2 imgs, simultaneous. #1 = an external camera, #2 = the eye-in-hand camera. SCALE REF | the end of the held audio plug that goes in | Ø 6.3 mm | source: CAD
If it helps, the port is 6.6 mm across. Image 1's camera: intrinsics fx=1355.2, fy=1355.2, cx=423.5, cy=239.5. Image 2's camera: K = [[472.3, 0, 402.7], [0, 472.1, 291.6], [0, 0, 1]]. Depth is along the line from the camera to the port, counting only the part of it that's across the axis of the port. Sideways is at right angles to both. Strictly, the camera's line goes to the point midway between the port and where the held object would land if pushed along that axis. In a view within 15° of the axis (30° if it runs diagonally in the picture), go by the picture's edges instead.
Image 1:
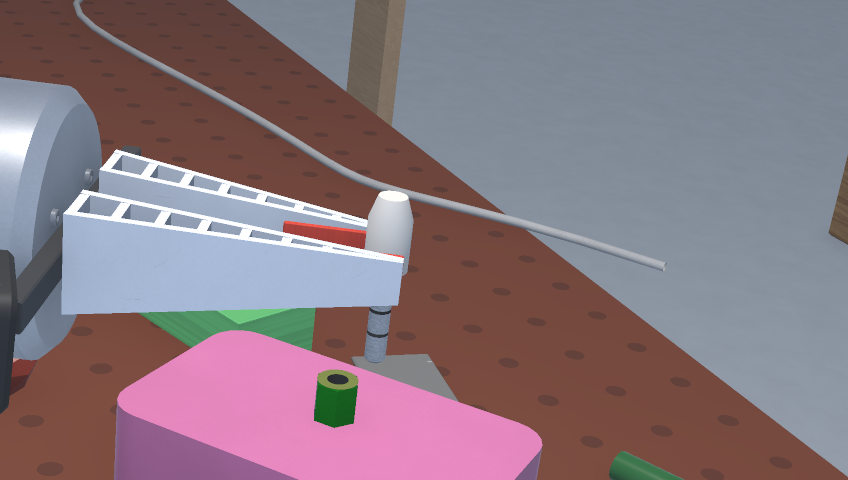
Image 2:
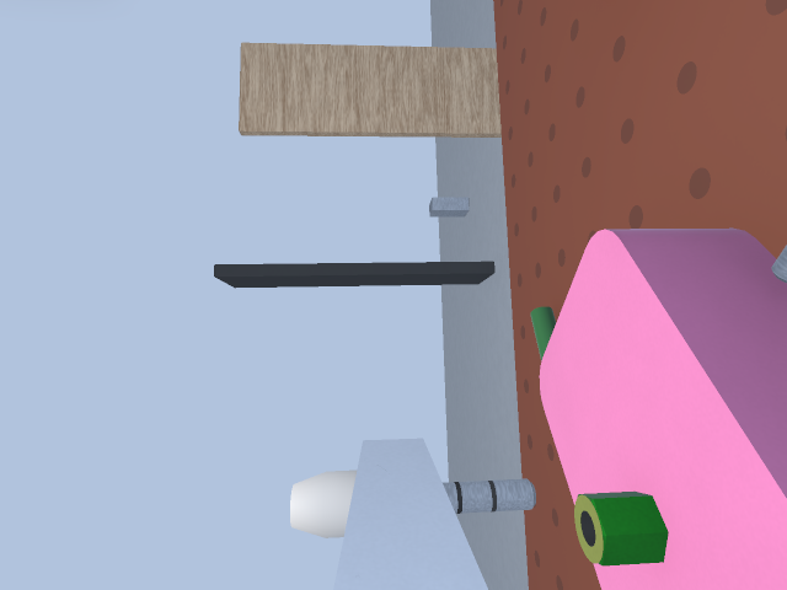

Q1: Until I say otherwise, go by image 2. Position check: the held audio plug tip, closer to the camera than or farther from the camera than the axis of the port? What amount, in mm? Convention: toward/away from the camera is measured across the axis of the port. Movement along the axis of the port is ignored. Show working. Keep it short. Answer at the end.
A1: Image 2: tip at (532, 493), port at (588, 528)
Image 1: tip at (374, 359), port at (337, 379)
Let g be the gap along the axis, d the offset away from image 2's camera, and s the offset downward in image 2
s ≈ -7.2 mm
In image 2 it looks 10.1 mm out along the axis: 0.92 g + 0.39 d + 0.01 s = 10.1
In image 1 it looks 10.2 mm across the axis (right is positive): 0.73 d - 0.68 s = 10.2
Solving: g = 8.0 mm, d = 7.3 mm
Answer: Farther, 7.3 mm
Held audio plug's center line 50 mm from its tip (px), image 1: (392, 204)
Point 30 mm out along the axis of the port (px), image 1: (347, 289)
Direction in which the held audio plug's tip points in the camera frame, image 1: [-0.12, 0.92, 0.37]
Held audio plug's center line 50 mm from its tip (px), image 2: (305, 504)
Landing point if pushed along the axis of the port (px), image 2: (567, 492)
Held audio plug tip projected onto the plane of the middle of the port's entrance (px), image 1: (371, 383)
